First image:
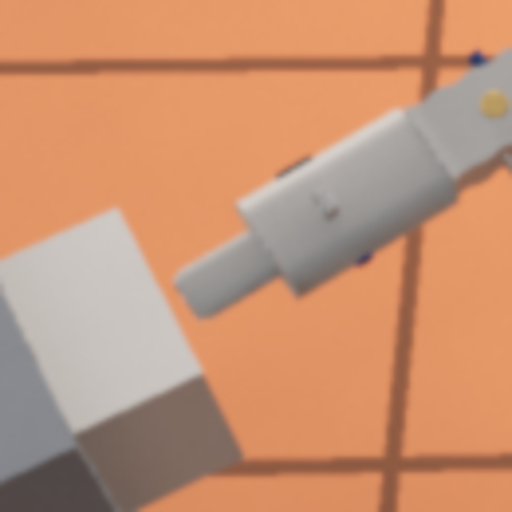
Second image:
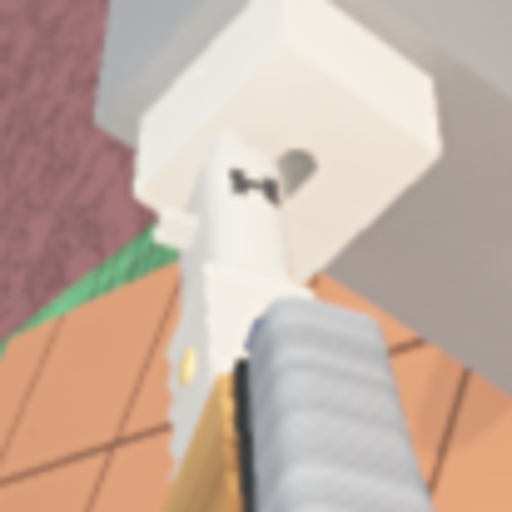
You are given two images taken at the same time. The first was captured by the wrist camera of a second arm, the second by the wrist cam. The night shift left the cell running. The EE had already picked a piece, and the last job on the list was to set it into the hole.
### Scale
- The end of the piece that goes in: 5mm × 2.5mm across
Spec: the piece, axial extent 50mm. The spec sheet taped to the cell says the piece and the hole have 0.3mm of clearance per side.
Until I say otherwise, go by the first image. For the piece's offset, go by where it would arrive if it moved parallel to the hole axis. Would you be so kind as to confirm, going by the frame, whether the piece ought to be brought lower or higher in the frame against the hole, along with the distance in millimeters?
Lower, 2.5 mm
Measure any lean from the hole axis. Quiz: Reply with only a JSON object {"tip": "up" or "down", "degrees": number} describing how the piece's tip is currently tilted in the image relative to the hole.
{"tip": "down", "degrees": 6}
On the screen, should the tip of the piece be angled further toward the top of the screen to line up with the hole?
Yes
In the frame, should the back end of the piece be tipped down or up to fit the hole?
down
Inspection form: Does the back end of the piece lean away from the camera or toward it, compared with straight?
The back end leans 3° away from the camera.
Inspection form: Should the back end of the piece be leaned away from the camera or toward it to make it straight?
The back end should be leaned 3° toward the camera.
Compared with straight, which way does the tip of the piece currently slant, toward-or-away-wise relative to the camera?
Toward the camera
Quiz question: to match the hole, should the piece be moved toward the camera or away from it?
Away from it
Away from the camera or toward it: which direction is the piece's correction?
Away from the camera.
